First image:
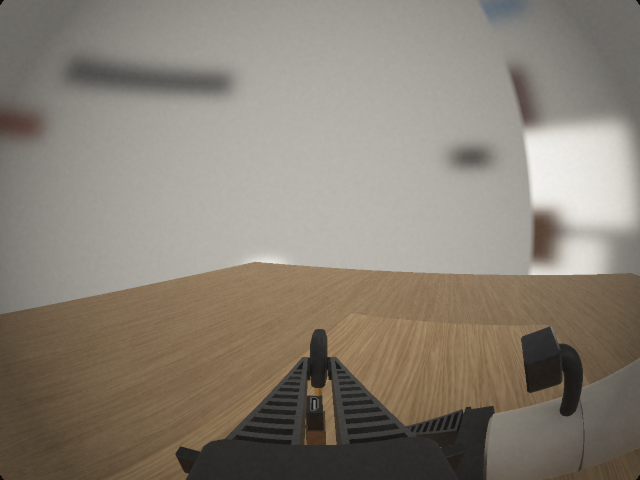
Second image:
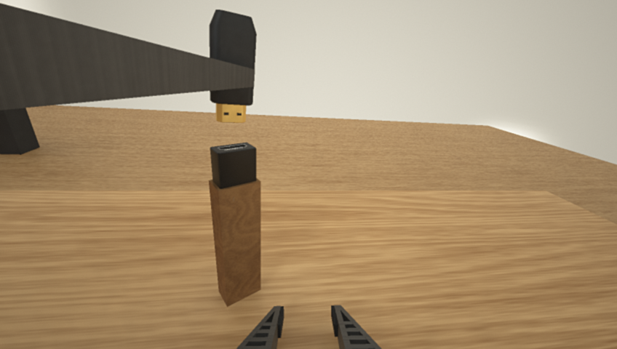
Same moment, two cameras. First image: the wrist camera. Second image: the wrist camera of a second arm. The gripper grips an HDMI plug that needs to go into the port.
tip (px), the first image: (319, 390)
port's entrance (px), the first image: (314, 403)
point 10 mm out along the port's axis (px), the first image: (313, 394)
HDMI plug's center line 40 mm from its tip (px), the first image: (318, 342)
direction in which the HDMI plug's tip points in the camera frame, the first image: [0.01, 1.00, 0.01]
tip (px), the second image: (231, 121)
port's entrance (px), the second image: (233, 147)
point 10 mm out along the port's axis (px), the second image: (232, 129)
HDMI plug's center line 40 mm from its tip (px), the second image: (233, 30)
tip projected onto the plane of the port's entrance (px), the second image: (232, 150)
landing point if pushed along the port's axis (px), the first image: (320, 405)
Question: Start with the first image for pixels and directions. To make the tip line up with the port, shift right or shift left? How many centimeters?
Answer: left, 0.4 cm
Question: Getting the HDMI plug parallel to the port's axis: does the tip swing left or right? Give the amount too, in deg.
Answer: right, 1 deg
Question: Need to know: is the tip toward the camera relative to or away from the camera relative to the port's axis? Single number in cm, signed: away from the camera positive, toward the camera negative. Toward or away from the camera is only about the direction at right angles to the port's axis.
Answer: -0.2
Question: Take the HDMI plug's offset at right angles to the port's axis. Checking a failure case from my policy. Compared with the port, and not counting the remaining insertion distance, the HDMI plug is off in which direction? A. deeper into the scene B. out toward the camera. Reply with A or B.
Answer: B
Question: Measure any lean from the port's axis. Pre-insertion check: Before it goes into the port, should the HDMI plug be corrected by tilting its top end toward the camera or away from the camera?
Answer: Its top end should be tilted 4° toward the camera.
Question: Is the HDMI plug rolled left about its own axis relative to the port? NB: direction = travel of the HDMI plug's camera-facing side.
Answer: yes
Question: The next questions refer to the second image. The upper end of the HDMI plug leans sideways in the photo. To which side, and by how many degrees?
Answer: Right, 4°
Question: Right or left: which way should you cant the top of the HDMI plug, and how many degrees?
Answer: Left, 4 degrees
